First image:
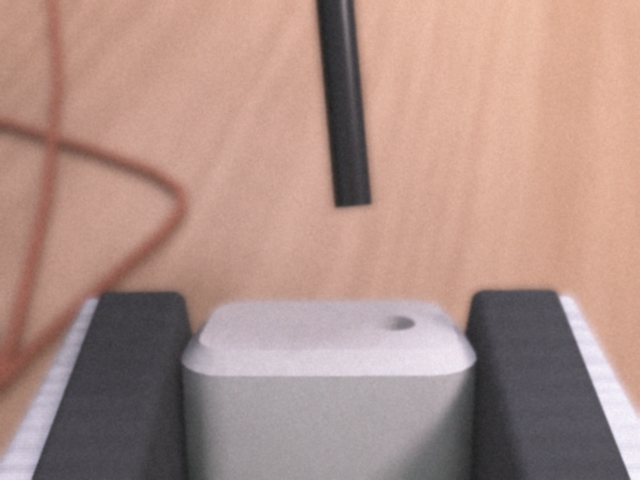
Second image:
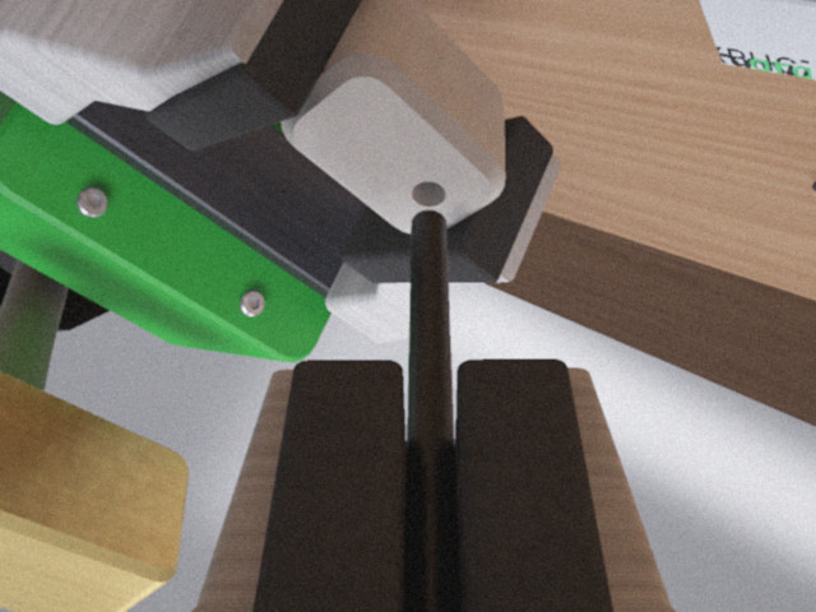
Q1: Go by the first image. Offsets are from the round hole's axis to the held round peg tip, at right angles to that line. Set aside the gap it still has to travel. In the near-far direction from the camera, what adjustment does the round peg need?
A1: Move it nearer the camera.
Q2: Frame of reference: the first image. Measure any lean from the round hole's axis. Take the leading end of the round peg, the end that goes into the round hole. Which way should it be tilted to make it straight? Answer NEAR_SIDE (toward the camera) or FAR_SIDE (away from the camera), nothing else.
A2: FAR_SIDE
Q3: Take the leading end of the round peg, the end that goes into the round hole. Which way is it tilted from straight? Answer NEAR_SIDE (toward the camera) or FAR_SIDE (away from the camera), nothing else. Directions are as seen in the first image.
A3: NEAR_SIDE
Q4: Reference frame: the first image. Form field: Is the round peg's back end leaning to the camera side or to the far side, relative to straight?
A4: The back end leans 8° to the far side.
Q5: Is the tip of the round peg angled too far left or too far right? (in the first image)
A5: Too far right
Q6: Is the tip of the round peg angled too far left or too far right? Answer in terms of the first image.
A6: Too far right
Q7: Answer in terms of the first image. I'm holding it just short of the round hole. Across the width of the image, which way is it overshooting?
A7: To the left.
